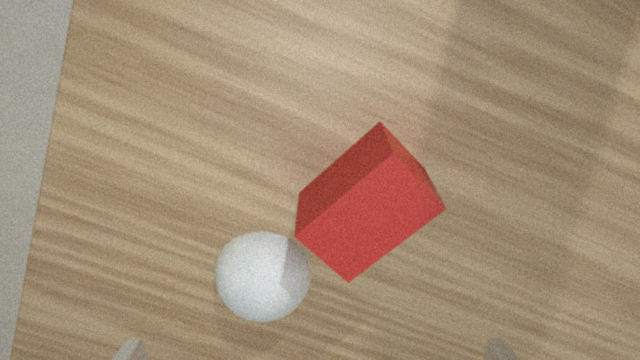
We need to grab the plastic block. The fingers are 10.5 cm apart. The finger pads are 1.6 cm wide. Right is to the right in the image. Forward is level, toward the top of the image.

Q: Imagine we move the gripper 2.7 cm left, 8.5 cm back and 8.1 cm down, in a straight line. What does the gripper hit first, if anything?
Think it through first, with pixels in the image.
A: Path of the gripper's tip: [315, 355] to [271, 350]
Height above the table: 14.1 cm to 6.0 cm
Nothing is in the way.
Answer: Nothing

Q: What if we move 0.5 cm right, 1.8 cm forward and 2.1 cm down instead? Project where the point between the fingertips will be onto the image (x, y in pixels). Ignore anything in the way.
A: [329, 267]

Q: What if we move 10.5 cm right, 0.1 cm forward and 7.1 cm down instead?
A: [545, 232]

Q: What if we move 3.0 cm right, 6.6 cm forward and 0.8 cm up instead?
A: [445, 172]

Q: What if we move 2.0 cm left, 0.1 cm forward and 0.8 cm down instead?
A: [254, 334]

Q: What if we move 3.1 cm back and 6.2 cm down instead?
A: [317, 299]

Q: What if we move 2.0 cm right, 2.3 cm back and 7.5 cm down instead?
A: [357, 268]
